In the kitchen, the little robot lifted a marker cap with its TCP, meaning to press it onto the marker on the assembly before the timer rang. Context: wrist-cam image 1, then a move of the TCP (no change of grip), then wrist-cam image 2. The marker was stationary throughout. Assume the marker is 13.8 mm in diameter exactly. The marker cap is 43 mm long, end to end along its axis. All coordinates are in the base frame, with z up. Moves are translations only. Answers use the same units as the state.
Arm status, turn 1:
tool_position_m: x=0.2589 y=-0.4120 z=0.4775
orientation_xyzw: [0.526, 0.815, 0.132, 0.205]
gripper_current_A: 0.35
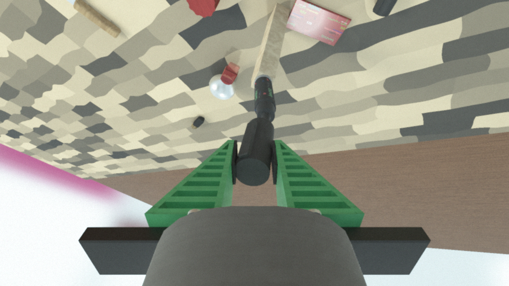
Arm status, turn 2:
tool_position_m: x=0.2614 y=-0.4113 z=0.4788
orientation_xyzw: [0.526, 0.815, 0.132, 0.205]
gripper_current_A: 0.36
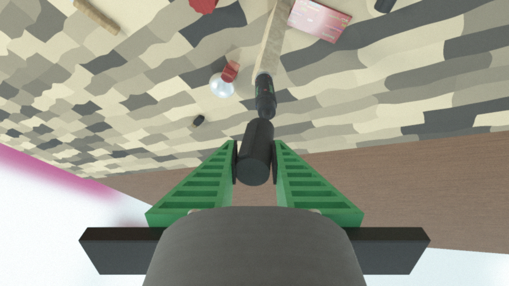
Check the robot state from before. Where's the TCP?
x=0.2614 y=-0.4113 z=0.4788
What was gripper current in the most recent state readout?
0.36 A
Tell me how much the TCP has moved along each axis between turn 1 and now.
x=0.0025 y=0.0007 z=0.0013
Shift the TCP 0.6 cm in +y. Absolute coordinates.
x=0.2614 y=-0.4053 z=0.4788
